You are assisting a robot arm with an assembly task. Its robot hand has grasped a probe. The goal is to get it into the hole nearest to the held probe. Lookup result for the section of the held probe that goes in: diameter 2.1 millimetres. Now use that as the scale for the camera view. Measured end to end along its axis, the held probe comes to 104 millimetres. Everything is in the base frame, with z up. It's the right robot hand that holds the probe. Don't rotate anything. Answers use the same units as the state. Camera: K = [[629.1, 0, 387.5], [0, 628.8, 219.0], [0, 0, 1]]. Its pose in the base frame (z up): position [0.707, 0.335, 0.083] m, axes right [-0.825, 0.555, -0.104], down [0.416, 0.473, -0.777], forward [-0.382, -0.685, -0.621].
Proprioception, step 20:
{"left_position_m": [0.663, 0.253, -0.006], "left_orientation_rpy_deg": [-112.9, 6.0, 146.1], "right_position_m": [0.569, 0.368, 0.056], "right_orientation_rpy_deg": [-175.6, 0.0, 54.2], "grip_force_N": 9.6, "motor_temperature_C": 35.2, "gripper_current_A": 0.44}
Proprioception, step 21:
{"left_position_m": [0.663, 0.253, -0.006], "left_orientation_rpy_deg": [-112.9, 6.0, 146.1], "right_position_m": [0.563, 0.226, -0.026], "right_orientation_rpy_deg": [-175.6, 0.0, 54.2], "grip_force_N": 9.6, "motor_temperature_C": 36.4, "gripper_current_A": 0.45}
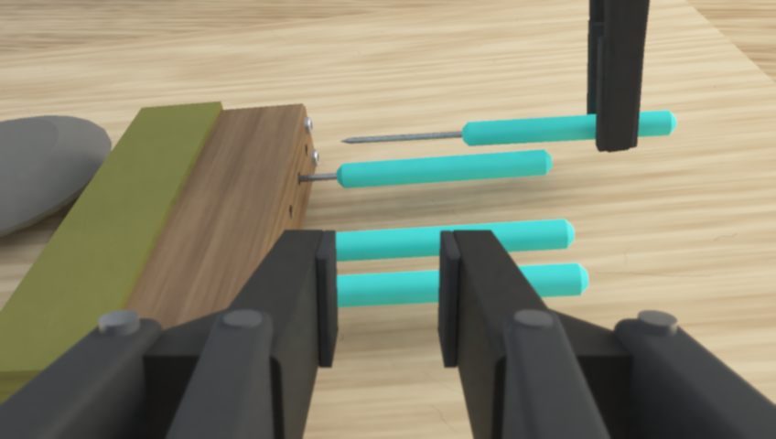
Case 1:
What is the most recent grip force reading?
9.6 N

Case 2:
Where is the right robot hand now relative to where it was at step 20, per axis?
[-0.006, -0.142, -0.082]
